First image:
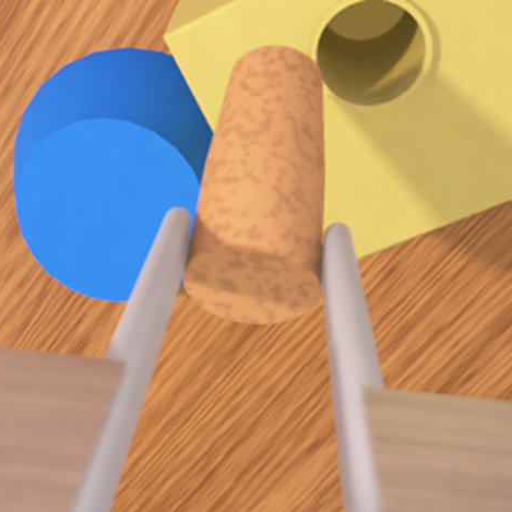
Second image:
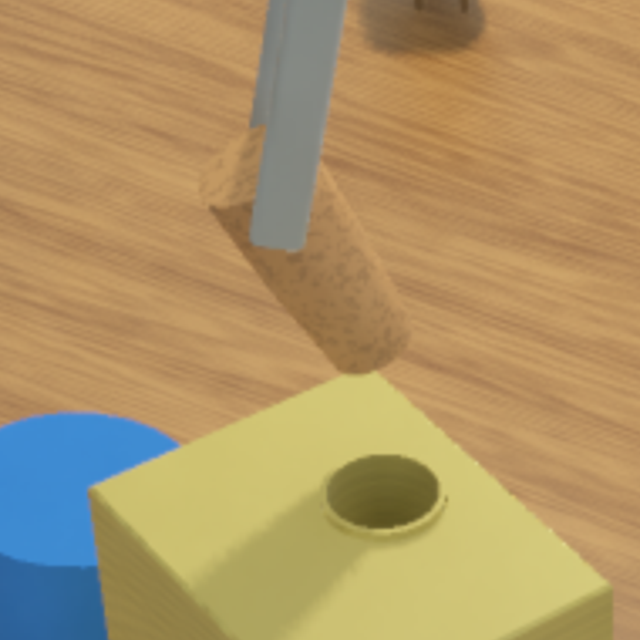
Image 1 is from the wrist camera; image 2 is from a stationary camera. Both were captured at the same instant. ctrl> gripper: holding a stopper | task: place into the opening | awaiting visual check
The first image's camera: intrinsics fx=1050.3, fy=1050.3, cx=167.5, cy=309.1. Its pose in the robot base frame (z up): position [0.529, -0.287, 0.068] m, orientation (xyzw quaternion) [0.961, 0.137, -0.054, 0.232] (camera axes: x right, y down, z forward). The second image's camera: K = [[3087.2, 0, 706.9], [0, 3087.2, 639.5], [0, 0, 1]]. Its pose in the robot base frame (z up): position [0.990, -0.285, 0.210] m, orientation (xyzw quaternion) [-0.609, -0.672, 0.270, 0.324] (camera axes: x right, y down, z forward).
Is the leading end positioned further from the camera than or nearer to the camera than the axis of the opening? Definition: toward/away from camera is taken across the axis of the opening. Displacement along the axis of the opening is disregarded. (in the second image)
further

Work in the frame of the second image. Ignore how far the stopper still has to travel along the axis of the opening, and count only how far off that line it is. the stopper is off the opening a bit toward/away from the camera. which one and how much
away, 17 mm
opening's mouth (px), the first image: [370, 54]
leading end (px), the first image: [276, 80]
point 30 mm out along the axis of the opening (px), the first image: [377, 108]
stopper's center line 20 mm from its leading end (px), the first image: [265, 165]
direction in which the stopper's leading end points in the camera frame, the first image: [0.14, -0.83, 0.54]
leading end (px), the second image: [373, 343]
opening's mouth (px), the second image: [383, 491]
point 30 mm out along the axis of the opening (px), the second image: [376, 362]
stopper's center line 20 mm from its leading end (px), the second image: [320, 265]
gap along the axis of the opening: 21 mm
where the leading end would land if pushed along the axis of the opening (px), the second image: [378, 430]
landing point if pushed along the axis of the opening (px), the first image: [280, 46]

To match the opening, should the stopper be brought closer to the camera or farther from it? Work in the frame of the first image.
Farther
